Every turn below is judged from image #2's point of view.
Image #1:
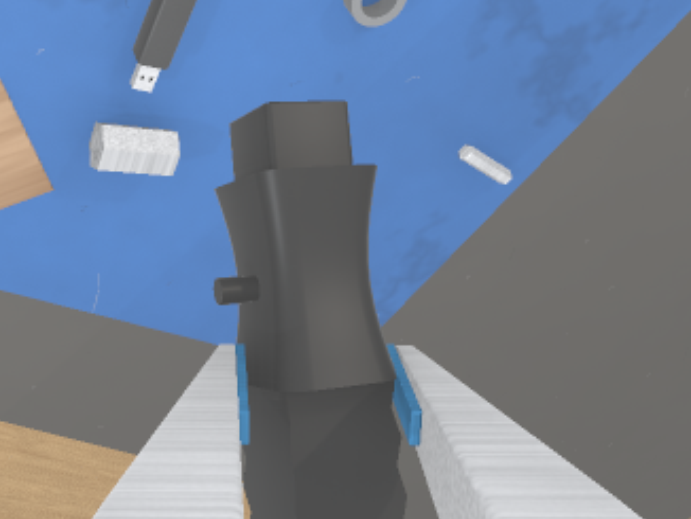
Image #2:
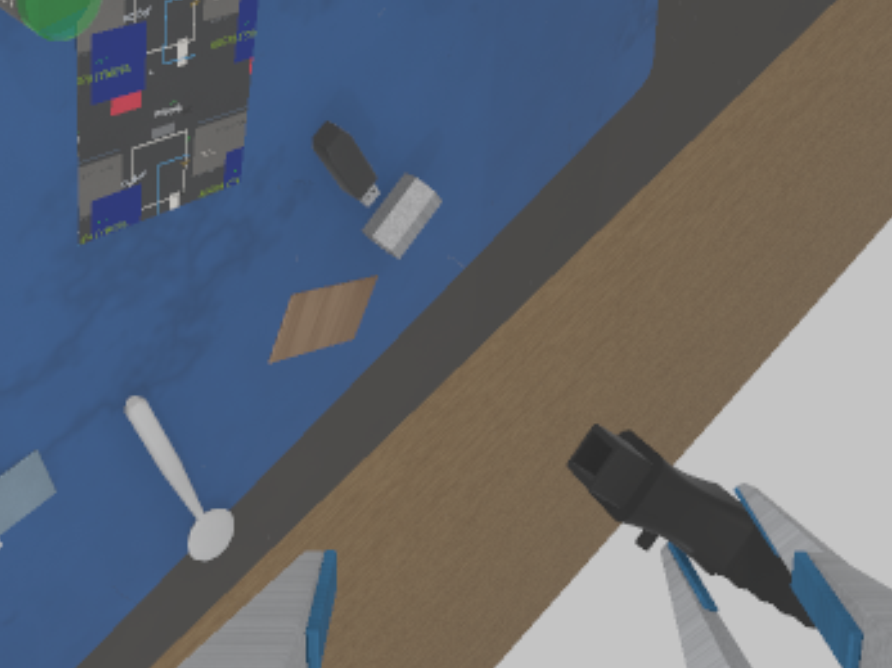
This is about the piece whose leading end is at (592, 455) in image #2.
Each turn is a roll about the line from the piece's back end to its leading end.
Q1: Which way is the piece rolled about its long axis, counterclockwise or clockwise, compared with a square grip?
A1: counterclockwise
